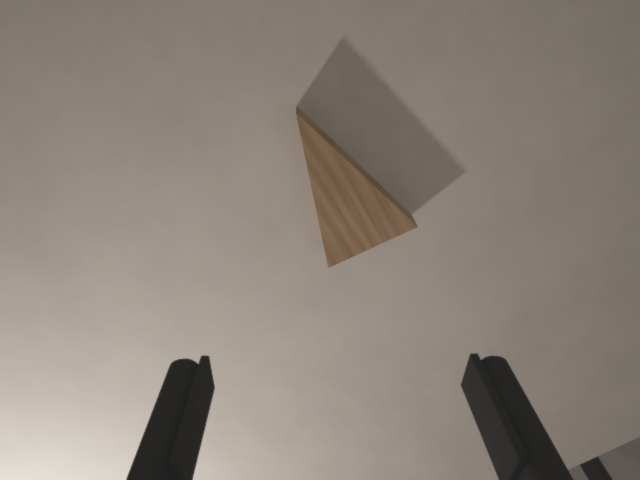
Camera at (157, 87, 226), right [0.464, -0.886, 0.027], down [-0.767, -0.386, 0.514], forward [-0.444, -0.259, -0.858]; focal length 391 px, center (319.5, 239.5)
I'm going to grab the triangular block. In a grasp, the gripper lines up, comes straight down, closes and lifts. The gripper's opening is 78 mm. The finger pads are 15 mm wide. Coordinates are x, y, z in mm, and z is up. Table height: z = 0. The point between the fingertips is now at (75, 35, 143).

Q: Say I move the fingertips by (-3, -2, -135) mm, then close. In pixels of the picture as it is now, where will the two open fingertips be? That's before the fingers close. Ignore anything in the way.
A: (259, 197) and (387, 197)

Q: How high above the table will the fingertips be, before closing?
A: 9 mm

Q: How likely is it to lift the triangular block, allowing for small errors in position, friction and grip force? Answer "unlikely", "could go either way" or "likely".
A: unlikely
